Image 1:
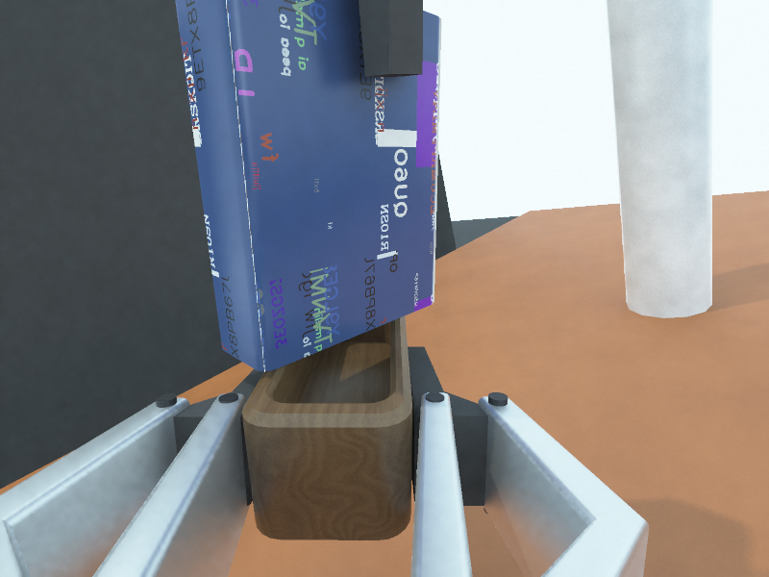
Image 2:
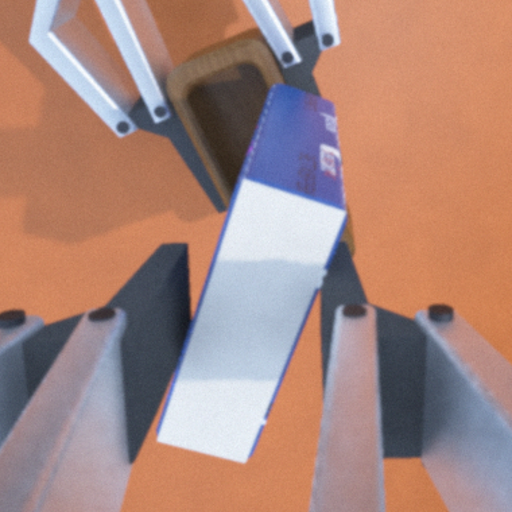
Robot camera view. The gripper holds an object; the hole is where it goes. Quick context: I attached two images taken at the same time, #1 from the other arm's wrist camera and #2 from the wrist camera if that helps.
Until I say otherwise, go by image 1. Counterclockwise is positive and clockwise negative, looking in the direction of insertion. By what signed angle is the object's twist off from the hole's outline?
-42°

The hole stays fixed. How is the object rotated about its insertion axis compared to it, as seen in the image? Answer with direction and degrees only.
clockwise 42 degrees

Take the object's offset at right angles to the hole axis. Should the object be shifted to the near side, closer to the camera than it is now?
Yes

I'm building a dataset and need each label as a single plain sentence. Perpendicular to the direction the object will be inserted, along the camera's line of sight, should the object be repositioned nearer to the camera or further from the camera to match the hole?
It should be repositioned nearer to the camera.

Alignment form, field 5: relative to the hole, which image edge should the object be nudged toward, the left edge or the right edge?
Right edge

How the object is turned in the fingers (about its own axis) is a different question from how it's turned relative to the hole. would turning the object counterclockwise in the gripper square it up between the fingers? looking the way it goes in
yes

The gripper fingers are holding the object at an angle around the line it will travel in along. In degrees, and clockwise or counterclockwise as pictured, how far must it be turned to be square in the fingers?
19 degrees, counterclockwise
